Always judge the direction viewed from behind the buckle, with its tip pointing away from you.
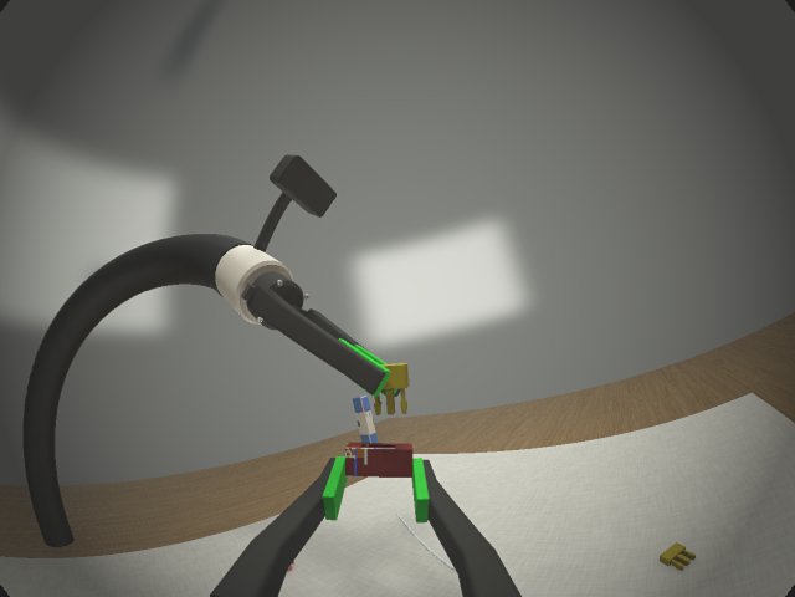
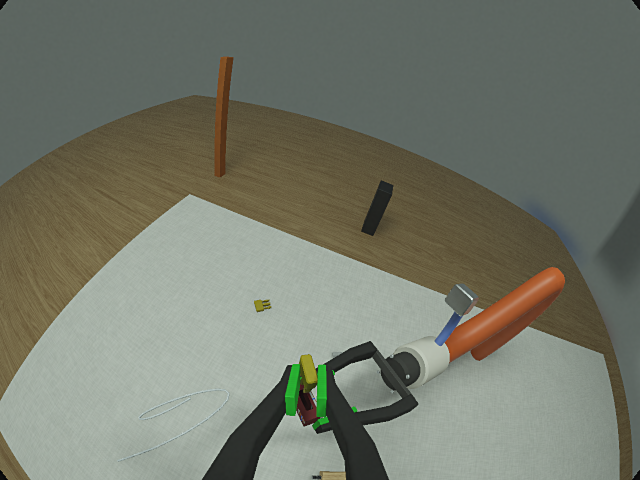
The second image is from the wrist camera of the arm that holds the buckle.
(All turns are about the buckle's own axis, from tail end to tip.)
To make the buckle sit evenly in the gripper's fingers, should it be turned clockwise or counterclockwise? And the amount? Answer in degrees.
16° clockwise

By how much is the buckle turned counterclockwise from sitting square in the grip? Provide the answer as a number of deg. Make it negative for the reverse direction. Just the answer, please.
16
